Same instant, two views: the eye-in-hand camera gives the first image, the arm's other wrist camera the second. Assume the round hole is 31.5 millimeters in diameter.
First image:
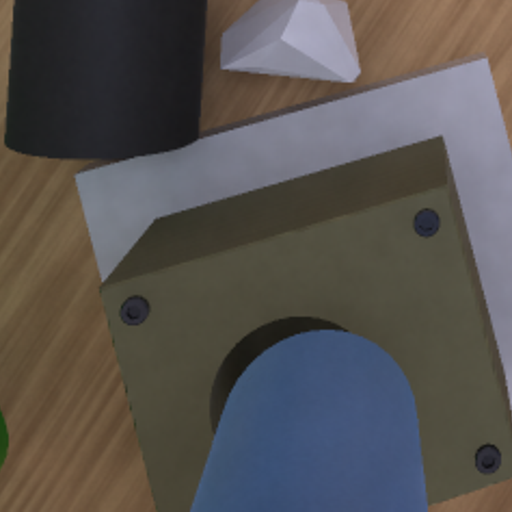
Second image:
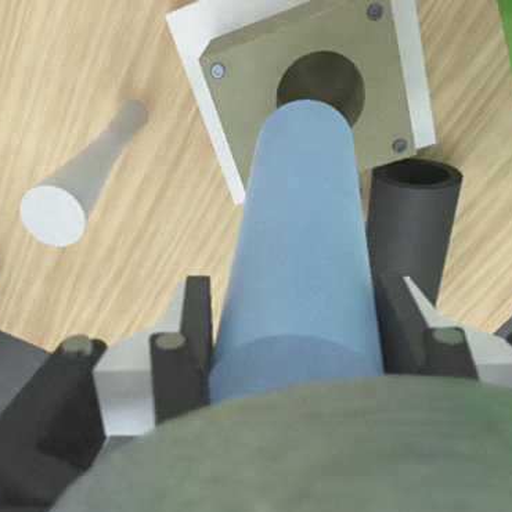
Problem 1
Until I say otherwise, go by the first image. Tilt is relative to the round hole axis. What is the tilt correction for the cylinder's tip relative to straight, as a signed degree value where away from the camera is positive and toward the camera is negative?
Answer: -5°
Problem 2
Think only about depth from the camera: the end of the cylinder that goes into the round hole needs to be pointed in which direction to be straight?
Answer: Toward the camera
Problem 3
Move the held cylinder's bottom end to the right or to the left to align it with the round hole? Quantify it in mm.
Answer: 4.8 mm left
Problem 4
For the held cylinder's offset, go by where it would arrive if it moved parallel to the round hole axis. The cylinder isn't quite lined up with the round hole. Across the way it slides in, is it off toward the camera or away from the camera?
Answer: toward
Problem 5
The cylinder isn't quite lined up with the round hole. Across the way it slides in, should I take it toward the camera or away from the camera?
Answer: away
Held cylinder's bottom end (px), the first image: (319, 431)
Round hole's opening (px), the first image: (296, 402)
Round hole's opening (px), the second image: (320, 99)
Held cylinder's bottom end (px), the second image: (304, 149)
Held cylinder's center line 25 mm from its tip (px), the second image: (302, 183)
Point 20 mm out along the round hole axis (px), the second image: (323, 114)
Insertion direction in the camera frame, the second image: [0.08, -0.58, 0.81]
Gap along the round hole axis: 28.5 mm
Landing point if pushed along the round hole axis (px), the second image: (301, 123)
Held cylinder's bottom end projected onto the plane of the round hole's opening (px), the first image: (333, 355)
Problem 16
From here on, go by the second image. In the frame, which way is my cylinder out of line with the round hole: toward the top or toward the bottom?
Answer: bottom
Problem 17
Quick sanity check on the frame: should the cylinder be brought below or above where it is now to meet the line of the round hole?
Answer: Above
